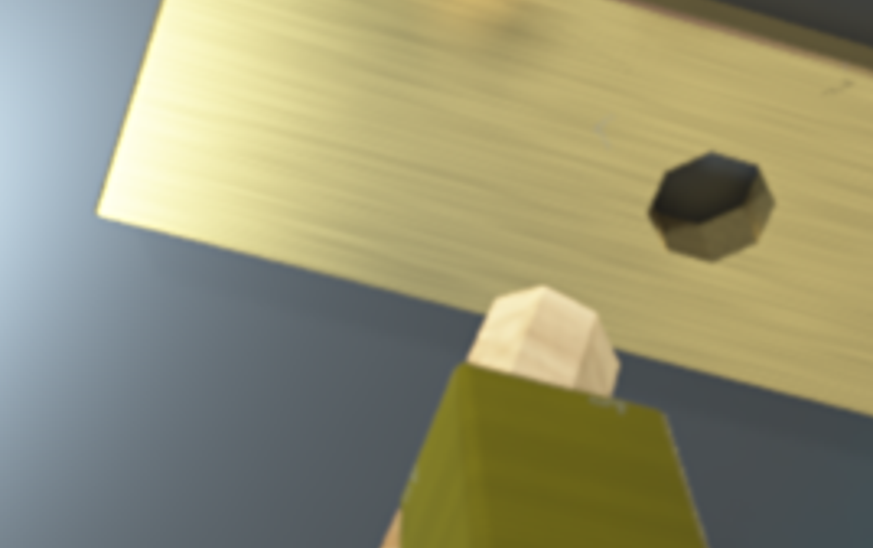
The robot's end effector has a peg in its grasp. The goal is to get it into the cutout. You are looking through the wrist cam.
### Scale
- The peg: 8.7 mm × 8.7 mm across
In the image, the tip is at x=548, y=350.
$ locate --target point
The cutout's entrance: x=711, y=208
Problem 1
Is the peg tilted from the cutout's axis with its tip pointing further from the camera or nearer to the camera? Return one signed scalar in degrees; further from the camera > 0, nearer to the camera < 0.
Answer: 11.2
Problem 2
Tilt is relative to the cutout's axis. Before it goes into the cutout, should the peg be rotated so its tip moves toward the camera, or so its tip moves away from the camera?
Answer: It should be rotated so its tip moves toward the camera.
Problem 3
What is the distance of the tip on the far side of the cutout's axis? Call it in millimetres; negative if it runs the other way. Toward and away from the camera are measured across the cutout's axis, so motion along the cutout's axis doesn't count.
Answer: -8
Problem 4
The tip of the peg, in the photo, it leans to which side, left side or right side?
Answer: right
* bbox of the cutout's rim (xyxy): [649, 153, 773, 261]
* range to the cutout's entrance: 10.9 cm
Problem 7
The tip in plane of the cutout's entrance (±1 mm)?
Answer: no
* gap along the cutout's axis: 20 mm
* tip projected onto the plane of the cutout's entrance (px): x=525, y=164
